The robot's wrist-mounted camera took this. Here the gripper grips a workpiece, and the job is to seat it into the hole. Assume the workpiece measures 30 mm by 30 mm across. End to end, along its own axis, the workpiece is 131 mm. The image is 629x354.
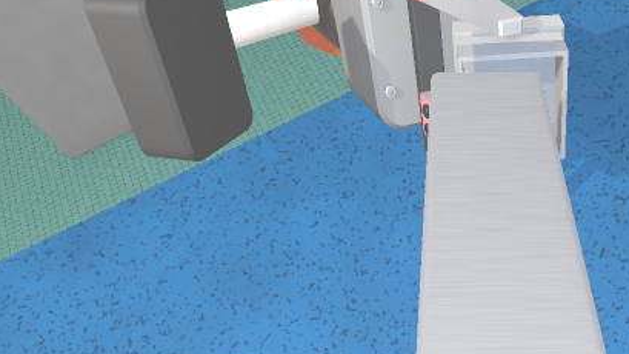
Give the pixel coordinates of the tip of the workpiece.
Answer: (485, 125)
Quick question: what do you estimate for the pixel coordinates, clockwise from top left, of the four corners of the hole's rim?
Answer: (461, 62), (563, 55), (560, 154), (468, 160)
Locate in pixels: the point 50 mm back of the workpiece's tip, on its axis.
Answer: (493, 225)
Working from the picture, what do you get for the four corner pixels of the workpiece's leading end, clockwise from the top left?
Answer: (430, 72), (541, 71), (534, 173), (435, 174)
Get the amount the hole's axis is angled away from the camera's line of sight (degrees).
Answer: 20°
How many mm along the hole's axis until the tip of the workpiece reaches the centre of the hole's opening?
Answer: 21.0 mm
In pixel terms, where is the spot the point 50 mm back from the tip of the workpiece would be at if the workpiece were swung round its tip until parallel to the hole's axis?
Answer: (492, 208)
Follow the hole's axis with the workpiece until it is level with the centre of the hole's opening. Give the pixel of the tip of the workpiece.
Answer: (483, 100)
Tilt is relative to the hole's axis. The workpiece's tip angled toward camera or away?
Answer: toward
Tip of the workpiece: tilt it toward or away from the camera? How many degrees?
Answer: Away, 5°
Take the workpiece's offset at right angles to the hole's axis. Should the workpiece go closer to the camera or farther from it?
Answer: Farther
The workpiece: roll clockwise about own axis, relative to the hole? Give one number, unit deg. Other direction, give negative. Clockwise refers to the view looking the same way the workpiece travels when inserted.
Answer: 3
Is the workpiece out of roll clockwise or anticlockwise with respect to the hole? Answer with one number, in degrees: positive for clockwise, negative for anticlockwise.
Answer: 3
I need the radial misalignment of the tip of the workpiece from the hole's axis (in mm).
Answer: 10.1 mm
